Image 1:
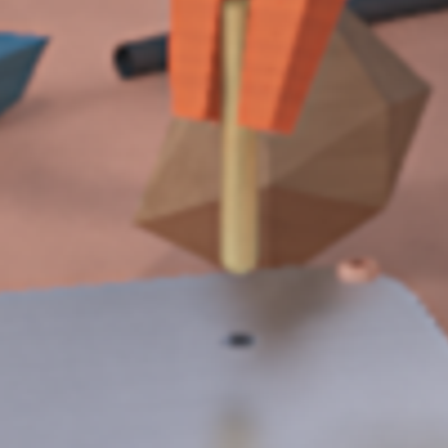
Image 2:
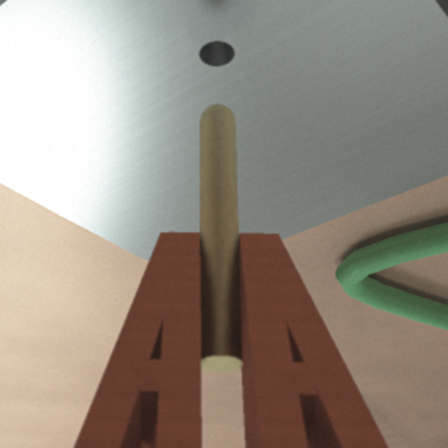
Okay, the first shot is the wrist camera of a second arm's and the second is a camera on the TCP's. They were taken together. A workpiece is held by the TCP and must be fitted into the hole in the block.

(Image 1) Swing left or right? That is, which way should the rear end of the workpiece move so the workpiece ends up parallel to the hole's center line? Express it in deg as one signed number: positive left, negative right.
0
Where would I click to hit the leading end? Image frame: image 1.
(239, 271)
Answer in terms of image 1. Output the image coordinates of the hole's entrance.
(238, 340)
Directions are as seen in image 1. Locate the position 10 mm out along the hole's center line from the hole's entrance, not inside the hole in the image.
(239, 258)
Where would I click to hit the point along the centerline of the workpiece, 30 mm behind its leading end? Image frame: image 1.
(240, 7)
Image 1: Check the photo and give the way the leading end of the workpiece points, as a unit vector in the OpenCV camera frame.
[0.04, 0.87, 0.49]
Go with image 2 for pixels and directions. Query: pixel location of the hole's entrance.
(216, 54)
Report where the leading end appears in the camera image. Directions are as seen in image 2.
(217, 108)
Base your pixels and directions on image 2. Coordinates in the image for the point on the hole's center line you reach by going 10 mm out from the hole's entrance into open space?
(217, 119)
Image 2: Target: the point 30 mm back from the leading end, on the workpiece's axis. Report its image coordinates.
(220, 358)
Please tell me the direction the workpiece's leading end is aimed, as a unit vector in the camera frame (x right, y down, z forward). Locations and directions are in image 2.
[0.02, -0.86, 0.51]
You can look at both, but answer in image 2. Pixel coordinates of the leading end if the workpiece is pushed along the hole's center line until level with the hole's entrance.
(216, 53)
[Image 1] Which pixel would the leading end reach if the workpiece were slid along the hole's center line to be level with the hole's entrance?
(239, 340)
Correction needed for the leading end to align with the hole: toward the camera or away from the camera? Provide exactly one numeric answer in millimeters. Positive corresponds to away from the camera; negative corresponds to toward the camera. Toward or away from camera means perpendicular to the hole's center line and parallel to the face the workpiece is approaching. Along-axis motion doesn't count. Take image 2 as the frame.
0.0
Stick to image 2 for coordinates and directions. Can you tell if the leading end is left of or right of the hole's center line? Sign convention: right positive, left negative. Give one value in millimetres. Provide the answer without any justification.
0.0
